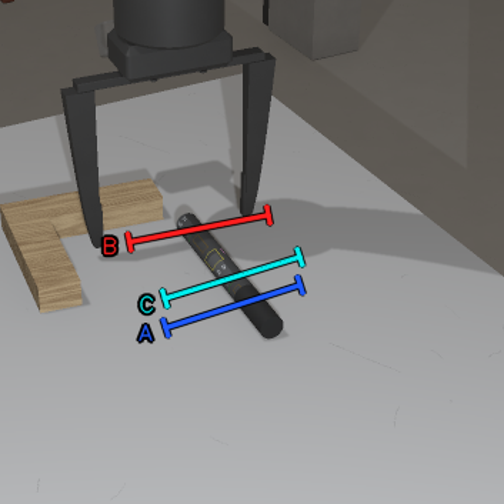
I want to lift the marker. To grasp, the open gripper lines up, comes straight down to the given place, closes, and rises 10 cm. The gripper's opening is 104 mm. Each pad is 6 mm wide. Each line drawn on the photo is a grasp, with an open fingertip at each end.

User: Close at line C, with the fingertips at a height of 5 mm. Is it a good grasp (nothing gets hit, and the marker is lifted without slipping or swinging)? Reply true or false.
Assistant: true
